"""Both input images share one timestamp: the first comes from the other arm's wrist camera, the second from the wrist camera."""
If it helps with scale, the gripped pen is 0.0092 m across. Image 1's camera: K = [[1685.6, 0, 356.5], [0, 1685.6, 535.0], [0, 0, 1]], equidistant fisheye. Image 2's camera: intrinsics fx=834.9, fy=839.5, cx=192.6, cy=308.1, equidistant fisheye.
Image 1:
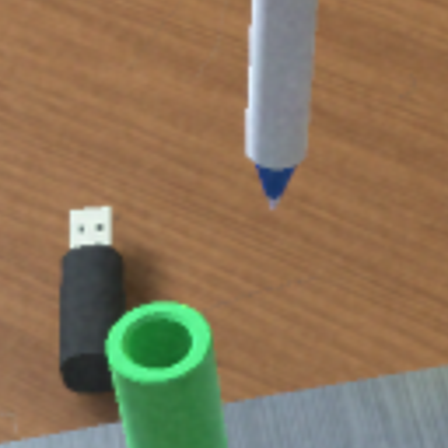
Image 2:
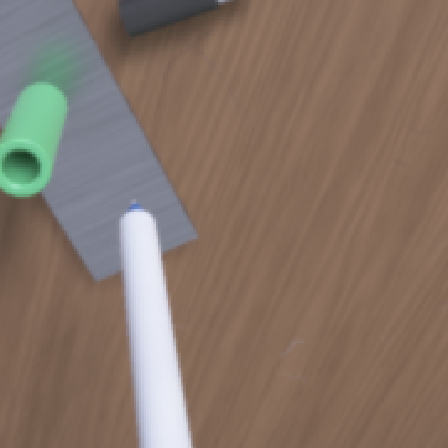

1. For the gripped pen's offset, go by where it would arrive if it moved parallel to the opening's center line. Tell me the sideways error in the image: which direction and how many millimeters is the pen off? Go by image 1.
Right, 20 mm

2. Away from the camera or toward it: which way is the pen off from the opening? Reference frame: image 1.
away

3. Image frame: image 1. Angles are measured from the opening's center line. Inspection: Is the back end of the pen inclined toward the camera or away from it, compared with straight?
The back end is inclined 2° away from the camera.

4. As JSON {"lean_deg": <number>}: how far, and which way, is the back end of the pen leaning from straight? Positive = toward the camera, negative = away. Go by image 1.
{"lean_deg": -2}

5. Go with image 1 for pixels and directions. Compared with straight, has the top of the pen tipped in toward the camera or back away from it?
It has tipped 2 degrees back away from the camera.

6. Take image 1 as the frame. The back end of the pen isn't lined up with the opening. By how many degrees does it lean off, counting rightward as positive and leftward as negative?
+6°

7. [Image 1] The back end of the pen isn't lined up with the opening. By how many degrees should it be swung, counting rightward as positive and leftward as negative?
-6°

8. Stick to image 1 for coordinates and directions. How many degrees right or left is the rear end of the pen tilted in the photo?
6° right.
